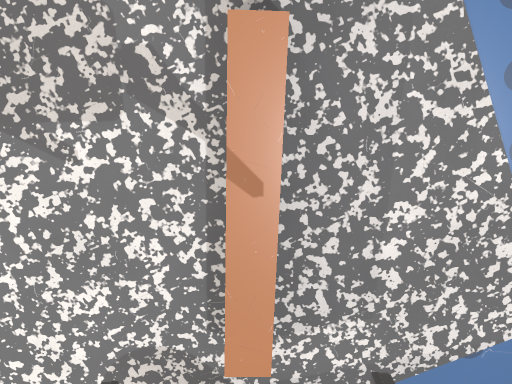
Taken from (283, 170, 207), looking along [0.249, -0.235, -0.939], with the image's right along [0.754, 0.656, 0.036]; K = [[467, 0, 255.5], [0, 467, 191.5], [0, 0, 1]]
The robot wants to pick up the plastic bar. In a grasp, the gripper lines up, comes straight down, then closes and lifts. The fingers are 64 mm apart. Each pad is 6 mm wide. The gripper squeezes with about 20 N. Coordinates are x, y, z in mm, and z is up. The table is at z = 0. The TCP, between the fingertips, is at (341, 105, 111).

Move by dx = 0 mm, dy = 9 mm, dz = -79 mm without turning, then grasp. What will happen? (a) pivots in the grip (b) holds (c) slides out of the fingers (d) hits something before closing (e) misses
e

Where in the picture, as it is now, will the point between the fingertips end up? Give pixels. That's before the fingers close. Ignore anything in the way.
(256, 230)
